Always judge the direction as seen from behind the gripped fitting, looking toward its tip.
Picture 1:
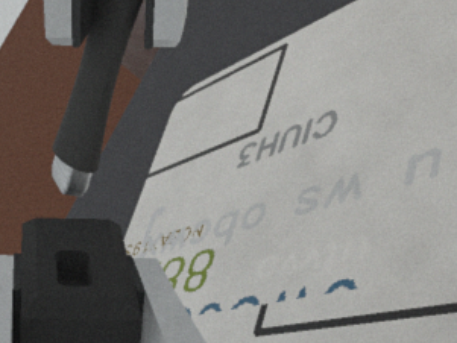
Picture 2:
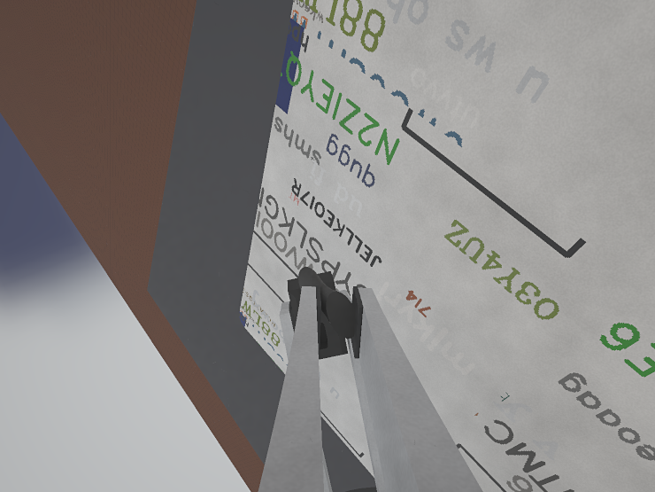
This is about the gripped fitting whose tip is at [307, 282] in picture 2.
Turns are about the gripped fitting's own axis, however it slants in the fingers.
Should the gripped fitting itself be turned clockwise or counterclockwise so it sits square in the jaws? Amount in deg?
clockwise, 25°
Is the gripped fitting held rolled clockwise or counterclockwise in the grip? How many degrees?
counterclockwise, 25°
